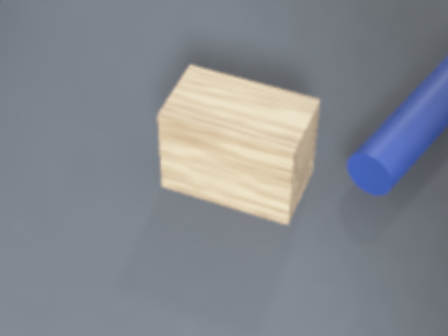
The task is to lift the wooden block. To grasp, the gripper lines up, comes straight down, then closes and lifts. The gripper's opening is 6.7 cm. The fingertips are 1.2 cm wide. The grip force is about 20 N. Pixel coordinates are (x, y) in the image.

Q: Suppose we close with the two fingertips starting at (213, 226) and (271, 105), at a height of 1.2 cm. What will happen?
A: It's held firmly, and lifts cleanly.
